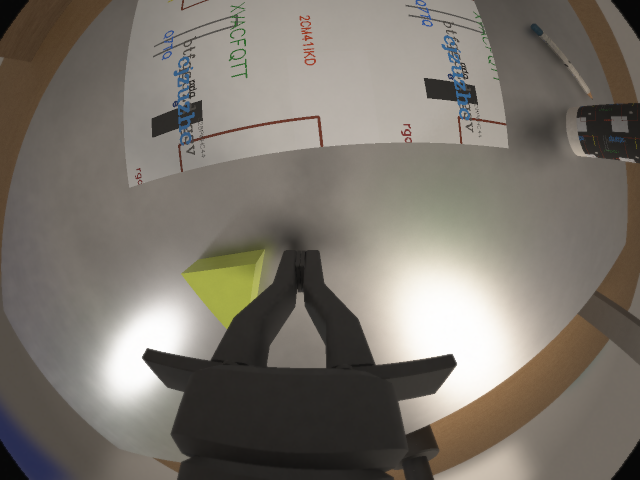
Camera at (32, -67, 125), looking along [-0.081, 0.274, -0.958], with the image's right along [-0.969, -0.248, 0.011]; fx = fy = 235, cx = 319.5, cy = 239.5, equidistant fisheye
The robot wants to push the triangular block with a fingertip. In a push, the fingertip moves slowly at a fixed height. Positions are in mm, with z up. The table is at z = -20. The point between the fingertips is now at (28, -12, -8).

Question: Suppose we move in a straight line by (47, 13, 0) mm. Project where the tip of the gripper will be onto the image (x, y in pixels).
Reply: (226, 264)

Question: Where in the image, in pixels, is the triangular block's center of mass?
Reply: (231, 289)

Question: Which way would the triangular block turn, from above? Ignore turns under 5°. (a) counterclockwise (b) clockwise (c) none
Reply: a

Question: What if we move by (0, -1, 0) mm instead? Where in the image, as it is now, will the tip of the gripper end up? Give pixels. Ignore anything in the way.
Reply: (301, 262)

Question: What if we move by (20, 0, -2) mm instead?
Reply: (270, 254)
